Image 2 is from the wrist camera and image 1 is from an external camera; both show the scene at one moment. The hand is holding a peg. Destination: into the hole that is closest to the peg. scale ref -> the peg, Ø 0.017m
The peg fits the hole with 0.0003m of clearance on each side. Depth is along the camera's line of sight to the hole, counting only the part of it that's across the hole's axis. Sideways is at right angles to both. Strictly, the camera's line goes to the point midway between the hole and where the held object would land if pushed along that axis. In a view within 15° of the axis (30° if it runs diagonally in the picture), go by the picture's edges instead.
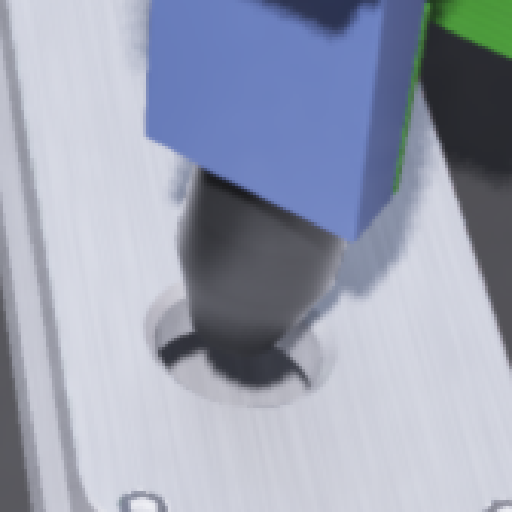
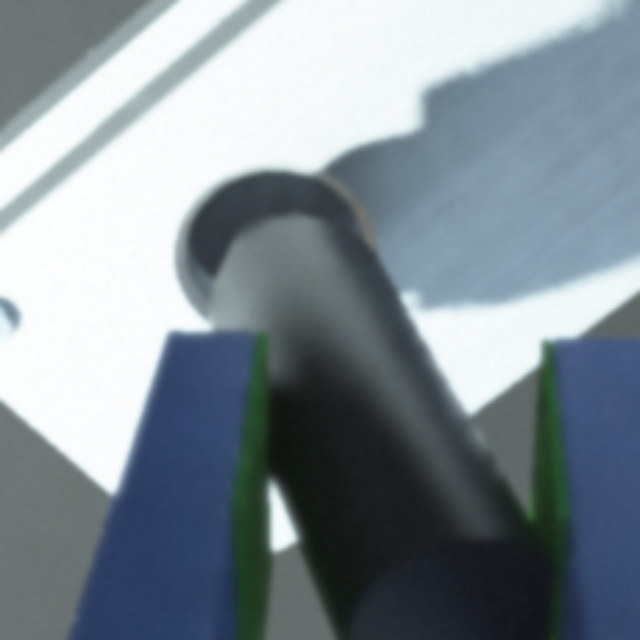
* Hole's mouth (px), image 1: (239, 338)
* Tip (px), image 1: (233, 329)
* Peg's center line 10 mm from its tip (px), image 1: (255, 255)
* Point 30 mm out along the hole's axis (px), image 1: (282, 130)
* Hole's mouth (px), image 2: (275, 256)
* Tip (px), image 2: (275, 253)
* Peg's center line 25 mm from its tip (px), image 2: (338, 382)
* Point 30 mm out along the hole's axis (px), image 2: (295, 420)
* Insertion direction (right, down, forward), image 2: [-0.12, -0.54, 0.83]
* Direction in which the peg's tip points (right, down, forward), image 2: [-0.28, -0.53, 0.80]
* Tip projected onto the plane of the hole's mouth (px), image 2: (274, 249)
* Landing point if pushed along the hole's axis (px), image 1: (232, 335)
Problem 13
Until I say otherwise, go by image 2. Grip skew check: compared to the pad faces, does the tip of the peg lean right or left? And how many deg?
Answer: 16 degrees left
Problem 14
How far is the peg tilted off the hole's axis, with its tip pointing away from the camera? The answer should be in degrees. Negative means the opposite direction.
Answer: -1
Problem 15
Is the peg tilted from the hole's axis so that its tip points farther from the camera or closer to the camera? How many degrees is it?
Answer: 1 degree closer
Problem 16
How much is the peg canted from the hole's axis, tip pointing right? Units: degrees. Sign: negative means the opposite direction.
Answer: -9
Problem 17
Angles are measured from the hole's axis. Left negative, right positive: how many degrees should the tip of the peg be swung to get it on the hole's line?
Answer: 9°
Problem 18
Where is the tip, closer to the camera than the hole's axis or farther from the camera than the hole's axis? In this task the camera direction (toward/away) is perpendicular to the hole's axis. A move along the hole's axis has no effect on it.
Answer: Closer
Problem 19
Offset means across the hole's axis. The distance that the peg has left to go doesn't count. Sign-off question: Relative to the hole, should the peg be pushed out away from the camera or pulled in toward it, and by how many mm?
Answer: Out away from the camera, 0.9 mm
